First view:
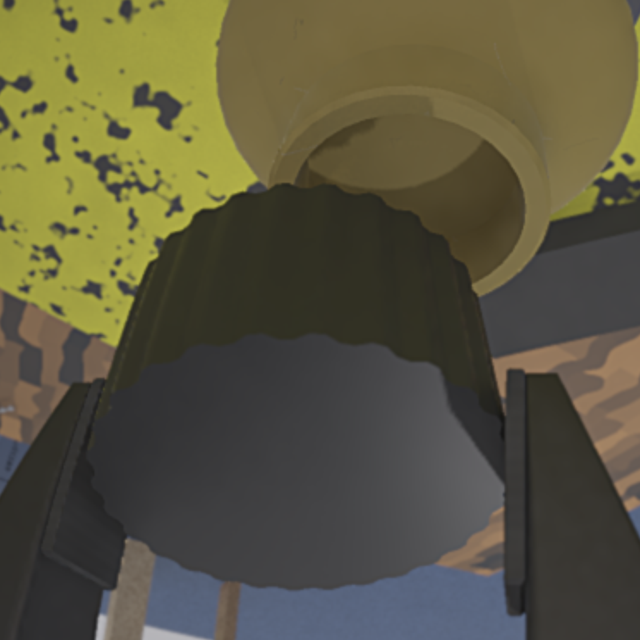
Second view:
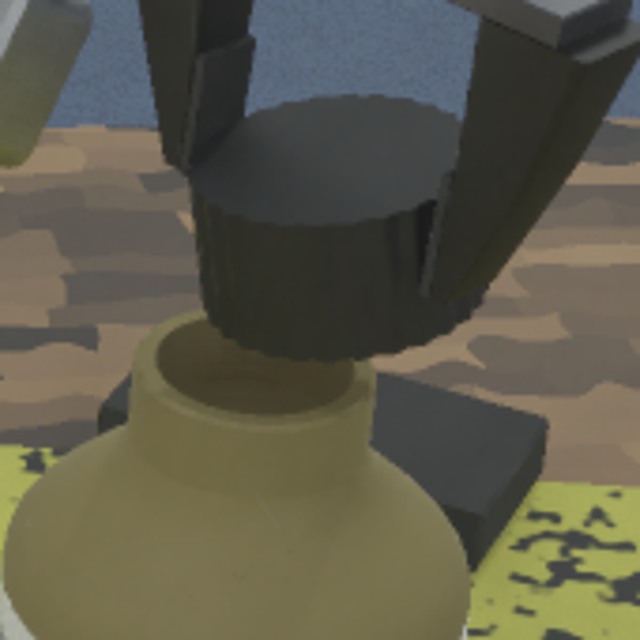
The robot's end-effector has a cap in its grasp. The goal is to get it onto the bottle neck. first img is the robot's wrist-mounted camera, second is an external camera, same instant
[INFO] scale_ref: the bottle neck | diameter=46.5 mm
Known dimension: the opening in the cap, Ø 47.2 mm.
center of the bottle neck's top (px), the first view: (407, 216)
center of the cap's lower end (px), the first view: (306, 339)
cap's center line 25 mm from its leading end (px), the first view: (300, 477)
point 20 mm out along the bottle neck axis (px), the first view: (397, 306)
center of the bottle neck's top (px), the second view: (254, 363)
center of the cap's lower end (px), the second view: (345, 290)
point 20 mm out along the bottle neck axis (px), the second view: (263, 272)
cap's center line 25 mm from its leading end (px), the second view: (334, 171)
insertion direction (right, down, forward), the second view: [-0.02, 0.87, 0.48]
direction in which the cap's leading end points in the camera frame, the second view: [0.15, 0.88, 0.46]
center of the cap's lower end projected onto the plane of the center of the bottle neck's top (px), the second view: (335, 382)
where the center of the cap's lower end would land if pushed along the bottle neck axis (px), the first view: (325, 249)

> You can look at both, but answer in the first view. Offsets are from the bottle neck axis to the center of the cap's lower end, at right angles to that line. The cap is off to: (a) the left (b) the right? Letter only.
a

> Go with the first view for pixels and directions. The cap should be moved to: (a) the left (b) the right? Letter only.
b

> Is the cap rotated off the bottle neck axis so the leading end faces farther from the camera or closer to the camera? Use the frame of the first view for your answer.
farther

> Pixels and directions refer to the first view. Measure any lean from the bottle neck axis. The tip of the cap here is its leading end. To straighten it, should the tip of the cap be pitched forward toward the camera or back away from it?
The tip should be pitched forward toward the camera.

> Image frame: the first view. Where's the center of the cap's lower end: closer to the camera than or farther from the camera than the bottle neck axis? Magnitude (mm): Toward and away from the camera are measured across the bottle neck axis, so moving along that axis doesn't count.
farther, 9.9 mm

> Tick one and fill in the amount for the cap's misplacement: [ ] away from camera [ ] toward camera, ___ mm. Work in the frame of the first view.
Away from camera, 9.9 mm

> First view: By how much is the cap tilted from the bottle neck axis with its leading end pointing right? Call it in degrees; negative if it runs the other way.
-6
